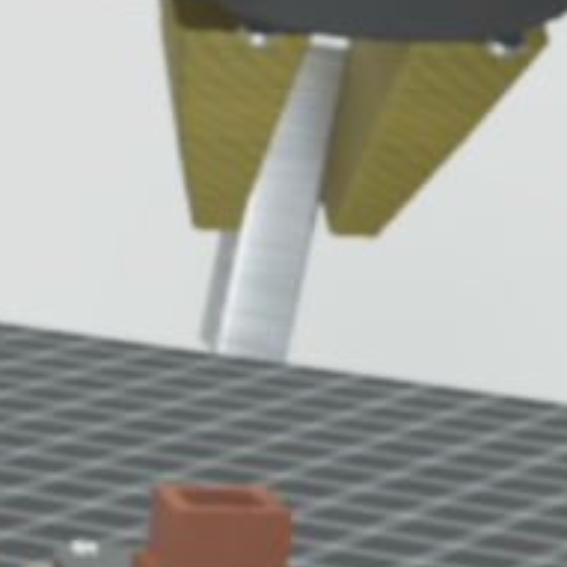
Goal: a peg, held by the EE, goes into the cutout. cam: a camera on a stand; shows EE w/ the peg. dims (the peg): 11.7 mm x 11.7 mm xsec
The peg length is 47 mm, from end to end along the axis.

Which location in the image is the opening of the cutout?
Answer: (221, 497)
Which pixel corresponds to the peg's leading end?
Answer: (241, 349)
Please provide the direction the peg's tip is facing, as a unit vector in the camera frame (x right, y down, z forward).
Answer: [-0.15, 0.95, 0.25]
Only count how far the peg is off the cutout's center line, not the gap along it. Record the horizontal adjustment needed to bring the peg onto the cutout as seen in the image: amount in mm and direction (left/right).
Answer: 1.3 mm left
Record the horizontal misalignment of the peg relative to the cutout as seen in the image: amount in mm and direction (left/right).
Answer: 1.3 mm right
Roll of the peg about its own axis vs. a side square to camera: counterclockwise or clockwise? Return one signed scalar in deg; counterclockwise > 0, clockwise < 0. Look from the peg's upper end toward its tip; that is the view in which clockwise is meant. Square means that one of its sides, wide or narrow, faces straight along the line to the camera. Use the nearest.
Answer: 15
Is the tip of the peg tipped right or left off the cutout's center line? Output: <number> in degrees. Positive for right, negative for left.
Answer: -7
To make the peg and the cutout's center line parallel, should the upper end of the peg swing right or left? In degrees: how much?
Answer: left, 7°
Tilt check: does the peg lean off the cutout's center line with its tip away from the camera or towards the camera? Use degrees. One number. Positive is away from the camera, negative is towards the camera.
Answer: -2
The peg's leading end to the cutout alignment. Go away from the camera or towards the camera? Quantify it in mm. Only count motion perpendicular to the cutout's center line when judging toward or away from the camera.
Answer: away, 5.5 mm
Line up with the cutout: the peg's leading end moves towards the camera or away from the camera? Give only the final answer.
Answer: away
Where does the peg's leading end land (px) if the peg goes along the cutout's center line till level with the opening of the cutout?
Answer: (229, 506)
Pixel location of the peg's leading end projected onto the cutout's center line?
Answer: (233, 342)
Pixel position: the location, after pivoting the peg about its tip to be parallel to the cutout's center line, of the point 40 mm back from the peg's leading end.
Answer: (263, 84)
